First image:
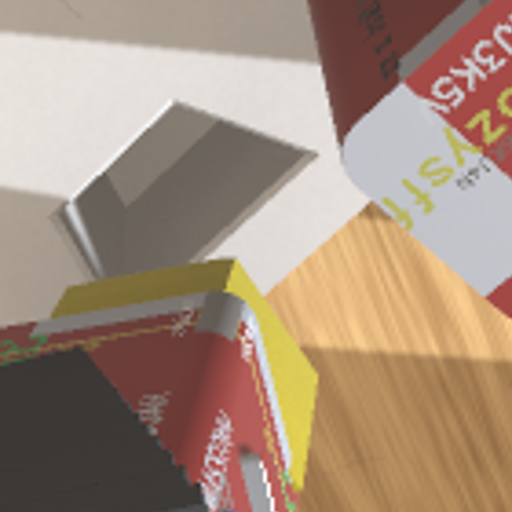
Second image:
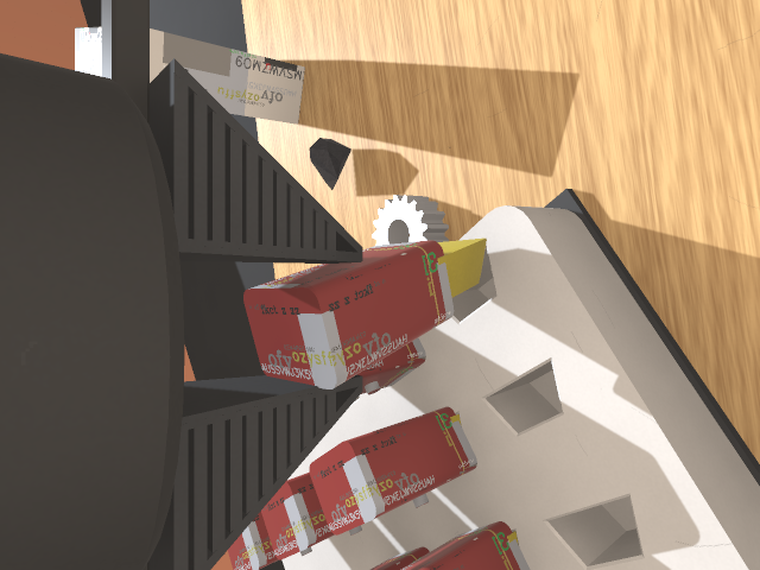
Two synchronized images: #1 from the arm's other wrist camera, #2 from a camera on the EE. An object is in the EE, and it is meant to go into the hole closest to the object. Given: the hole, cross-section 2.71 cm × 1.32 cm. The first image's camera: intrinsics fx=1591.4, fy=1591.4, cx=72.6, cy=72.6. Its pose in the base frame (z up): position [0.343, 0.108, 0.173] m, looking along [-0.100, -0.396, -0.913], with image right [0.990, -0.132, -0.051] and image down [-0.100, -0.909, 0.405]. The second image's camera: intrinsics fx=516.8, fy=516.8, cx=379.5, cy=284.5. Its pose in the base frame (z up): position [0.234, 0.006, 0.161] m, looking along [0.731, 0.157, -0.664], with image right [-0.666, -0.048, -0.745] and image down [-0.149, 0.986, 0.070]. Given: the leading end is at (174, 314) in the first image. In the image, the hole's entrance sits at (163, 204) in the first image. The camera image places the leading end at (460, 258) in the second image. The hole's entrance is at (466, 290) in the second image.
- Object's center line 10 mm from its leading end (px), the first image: (159, 354)
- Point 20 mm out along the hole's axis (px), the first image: (163, 313)
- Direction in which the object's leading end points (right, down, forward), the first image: [0.20, -0.23, 0.95]
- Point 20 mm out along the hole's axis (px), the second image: (422, 296)
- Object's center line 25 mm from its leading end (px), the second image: (410, 281)
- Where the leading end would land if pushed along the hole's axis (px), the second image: (468, 258)
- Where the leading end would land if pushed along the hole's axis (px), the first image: (174, 292)
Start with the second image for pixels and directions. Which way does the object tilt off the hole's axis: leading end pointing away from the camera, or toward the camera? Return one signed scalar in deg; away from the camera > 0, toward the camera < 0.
5
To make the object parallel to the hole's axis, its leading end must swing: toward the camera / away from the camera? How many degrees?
Toward, 5 deg
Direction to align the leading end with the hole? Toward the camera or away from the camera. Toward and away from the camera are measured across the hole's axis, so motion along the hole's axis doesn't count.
Away
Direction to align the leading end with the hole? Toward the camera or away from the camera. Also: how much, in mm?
Away, 2.1 mm
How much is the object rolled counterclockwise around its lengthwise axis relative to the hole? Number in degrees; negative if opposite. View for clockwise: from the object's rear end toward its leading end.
-32
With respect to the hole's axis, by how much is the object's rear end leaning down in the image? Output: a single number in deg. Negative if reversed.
13
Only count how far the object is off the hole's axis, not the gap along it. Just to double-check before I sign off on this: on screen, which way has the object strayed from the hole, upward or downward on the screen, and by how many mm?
Upward, 10.0 mm
